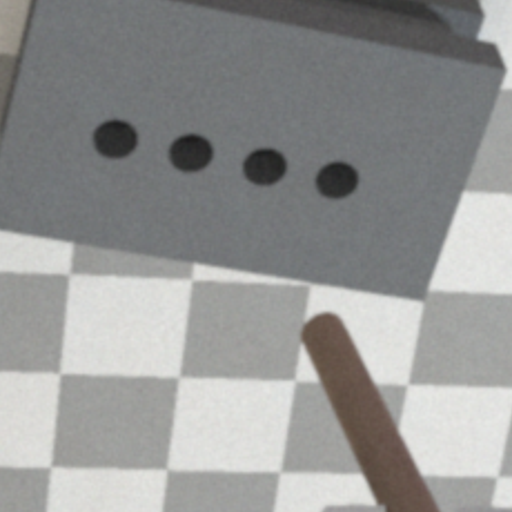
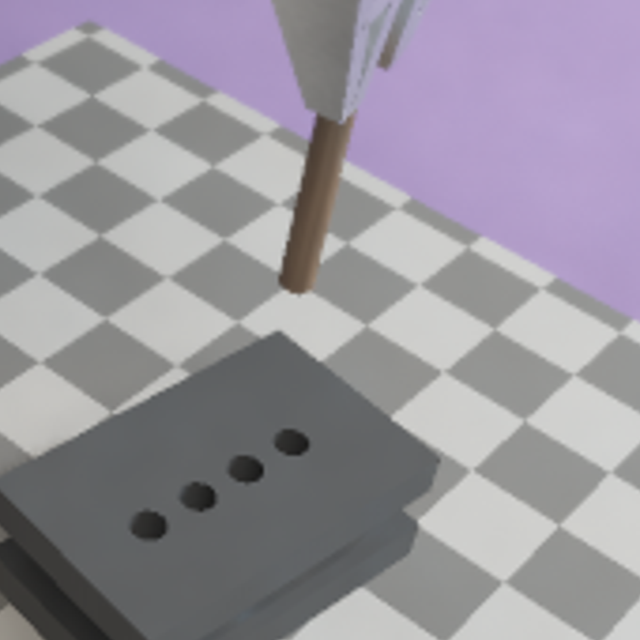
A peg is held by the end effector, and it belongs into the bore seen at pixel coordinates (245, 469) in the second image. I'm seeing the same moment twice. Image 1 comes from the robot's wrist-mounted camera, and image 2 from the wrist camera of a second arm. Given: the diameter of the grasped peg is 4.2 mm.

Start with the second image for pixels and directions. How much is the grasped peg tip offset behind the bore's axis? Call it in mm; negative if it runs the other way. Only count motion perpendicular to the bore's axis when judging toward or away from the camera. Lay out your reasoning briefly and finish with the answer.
The second image: tip at (295, 287), bore at (245, 469)
The first image: tip at (321, 328), bore at (264, 167)
Let g be the gap along the axis, d the offset away from the second image's camera, and s the offset to the right in the second image
s ≈ 1.6 mm
In the second image it looks 21.4 mm out along the axis: 0.7 g + 0.72 d = 21.4
In the first image it looks 3.5 mm across the axis (right is positive): 0.95 d + 0.31 s = 3.5
Solving: g = 27.3 mm, d = 3.2 mm
=> 3.2

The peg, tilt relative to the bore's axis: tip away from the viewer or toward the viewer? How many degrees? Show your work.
If it were straight, the peg would be seen about 51° from end-on
It's seen about 62° from end-on
Its back end leans 62 - 51 = 11° away from the viewer, so its tip points toward the viewer
=> 11° toward

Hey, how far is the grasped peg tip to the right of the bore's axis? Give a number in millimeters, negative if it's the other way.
1.6
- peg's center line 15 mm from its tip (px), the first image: (370, 430)
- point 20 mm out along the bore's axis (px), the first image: (277, 280)
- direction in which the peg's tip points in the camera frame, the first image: [-0.33, -0.32, 0.89]
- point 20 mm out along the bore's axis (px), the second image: (268, 351)
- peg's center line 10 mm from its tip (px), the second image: (313, 209)
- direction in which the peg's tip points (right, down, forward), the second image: [-0.14, 0.82, 0.56]
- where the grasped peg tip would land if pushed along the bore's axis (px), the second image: (261, 454)
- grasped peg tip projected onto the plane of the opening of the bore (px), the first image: (297, 166)
